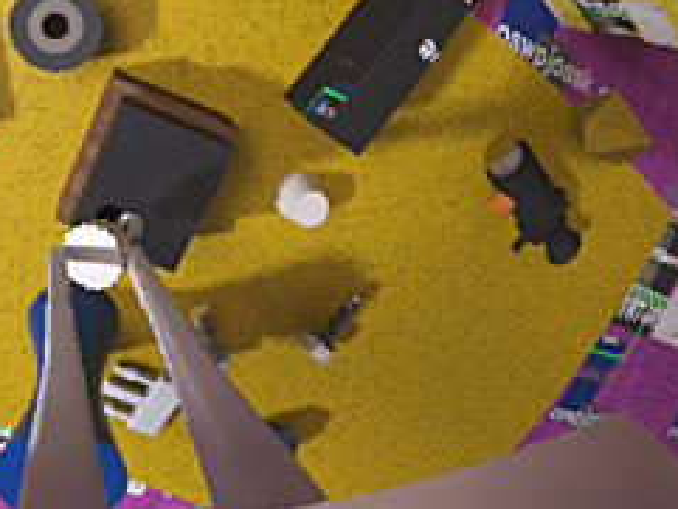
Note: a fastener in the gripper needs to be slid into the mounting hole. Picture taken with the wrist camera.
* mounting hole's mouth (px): [109, 218]
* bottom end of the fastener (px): [133, 225]
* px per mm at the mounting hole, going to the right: 2.9
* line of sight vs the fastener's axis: 29°
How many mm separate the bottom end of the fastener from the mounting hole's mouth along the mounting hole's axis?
Hard to tell from this far: roughly 1 to 24 mm. A closer look would settle it.
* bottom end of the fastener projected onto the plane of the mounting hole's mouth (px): [131, 212]
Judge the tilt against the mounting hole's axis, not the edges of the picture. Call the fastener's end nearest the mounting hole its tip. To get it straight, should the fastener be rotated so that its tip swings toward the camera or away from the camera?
Toward the camera
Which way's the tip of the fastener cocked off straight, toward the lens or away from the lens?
Away
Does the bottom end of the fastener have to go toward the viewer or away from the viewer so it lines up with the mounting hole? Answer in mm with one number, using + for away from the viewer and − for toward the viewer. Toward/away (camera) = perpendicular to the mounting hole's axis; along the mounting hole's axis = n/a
1.2
